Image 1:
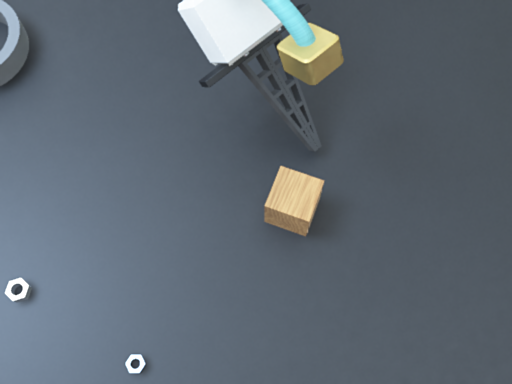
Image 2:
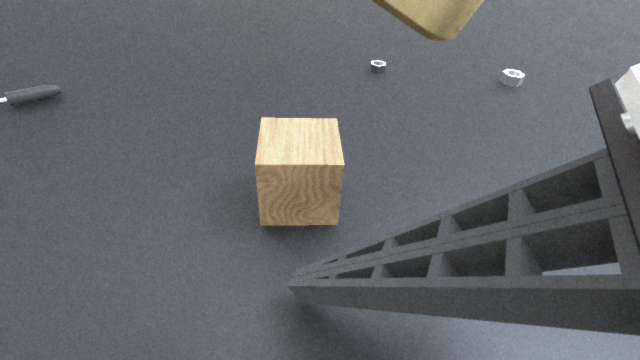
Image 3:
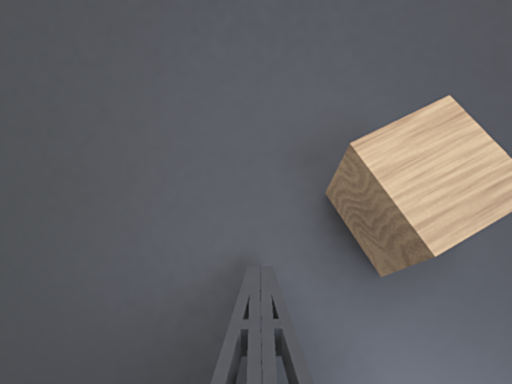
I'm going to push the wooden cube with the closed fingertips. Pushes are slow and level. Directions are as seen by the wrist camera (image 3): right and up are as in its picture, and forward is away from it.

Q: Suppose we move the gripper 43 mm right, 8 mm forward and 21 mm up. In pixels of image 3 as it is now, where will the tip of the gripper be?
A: (377, 214)

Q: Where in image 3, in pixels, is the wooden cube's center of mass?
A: (412, 192)

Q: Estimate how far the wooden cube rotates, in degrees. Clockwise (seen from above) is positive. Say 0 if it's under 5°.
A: 0

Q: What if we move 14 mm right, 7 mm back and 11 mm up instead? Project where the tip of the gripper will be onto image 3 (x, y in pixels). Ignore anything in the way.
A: (305, 250)

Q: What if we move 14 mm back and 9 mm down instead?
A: (260, 321)

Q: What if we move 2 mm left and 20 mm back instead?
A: (255, 298)
